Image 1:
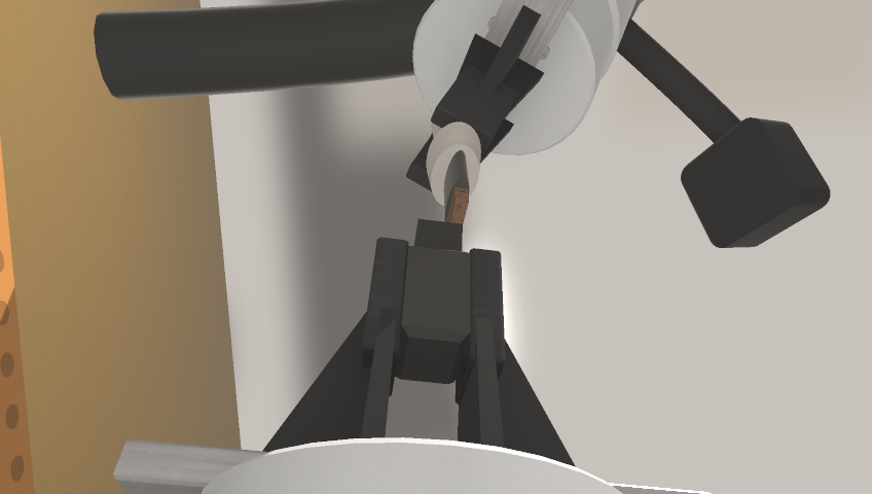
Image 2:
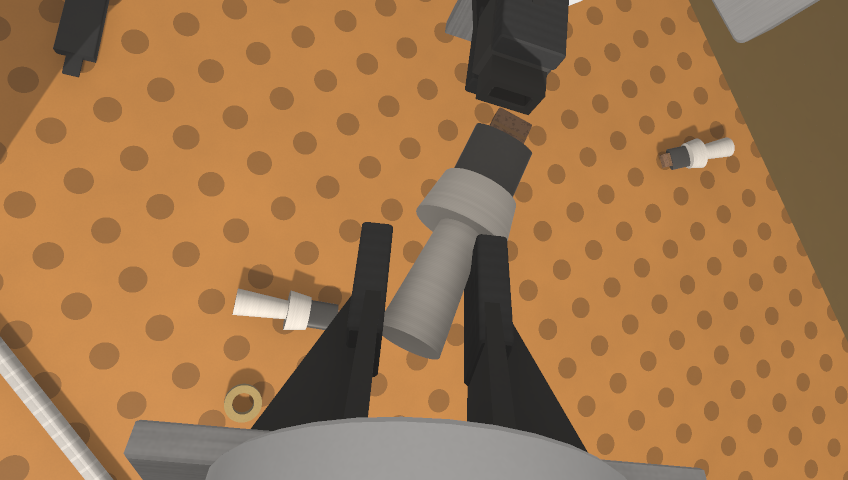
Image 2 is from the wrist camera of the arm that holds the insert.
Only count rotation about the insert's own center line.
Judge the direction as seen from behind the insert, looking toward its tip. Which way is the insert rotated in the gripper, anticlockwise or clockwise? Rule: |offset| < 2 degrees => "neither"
clockwise
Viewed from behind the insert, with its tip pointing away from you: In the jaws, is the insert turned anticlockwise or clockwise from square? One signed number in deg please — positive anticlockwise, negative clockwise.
-9
